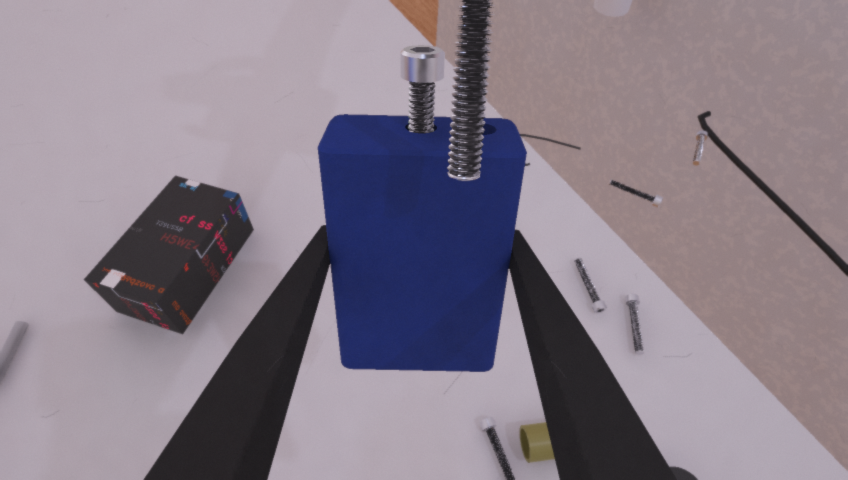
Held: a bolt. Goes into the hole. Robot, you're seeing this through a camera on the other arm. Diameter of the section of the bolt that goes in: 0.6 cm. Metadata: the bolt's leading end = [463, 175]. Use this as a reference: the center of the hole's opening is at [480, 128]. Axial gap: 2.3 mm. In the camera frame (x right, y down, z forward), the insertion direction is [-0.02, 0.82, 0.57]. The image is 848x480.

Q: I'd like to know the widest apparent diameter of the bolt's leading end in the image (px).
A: 33
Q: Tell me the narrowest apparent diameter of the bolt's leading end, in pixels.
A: 11
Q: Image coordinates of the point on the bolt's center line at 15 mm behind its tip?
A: [470, 87]
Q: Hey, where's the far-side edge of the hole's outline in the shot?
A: [480, 123]
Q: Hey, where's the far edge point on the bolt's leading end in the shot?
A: [464, 170]
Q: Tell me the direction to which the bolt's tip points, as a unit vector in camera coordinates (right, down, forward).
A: [-0.03, 0.89, 0.45]
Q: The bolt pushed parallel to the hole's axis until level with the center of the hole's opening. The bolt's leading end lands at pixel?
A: [462, 187]
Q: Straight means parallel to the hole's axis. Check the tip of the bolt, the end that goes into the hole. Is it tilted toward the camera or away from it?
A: Toward the camera
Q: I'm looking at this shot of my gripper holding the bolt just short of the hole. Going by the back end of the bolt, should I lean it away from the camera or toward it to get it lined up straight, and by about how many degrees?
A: Toward the camera, 7°
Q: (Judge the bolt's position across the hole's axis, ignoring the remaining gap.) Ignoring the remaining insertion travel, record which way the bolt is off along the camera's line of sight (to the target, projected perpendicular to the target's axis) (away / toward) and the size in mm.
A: Toward, 28.8 mm
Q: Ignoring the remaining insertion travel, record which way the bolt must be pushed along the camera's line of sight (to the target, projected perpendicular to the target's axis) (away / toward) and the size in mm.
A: Away, 28.8 mm
